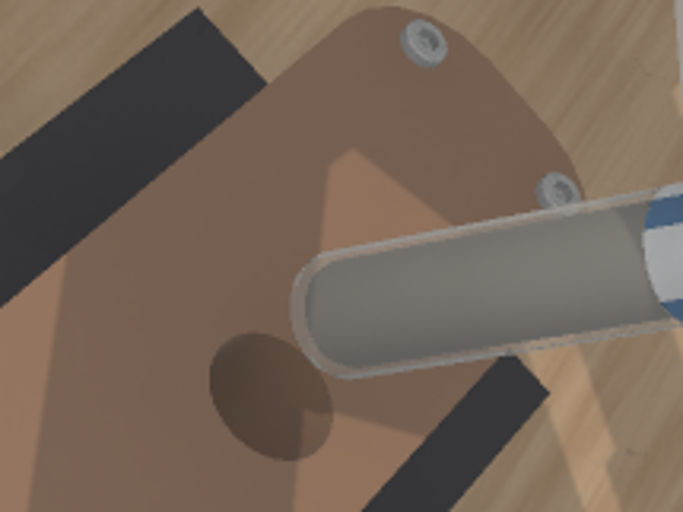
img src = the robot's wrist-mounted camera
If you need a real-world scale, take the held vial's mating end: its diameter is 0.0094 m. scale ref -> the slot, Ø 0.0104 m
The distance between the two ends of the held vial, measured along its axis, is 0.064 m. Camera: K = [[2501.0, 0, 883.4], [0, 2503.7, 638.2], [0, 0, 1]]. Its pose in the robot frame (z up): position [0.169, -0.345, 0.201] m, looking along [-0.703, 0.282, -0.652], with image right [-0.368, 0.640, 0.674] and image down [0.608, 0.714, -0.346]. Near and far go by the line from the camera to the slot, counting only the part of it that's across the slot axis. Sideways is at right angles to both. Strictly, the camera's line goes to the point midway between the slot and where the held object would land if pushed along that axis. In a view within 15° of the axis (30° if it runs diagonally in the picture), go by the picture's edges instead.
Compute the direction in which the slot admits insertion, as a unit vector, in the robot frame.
[0.00, 0.00, -1.00]
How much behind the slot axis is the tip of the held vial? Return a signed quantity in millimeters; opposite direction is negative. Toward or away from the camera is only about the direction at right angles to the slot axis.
+2
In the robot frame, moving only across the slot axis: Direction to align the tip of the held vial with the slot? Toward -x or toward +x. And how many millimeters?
3 mm +x
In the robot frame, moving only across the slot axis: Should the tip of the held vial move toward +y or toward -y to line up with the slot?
+y
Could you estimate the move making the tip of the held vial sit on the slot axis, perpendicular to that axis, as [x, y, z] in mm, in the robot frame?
[2.5, 1.6, 0.0]
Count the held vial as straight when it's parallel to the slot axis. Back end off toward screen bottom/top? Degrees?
Toward screen bottom, 21°
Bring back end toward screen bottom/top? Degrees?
Toward screen top, 21°
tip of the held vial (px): (331,317)
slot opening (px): (272,396)
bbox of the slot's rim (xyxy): [209, 333, 333, 460]
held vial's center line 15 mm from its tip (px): (490,289)
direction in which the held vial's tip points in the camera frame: [-0.86, 0.06, 0.51]
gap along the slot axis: 8 mm
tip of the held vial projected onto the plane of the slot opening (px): (275,362)
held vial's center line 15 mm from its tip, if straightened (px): (446,223)
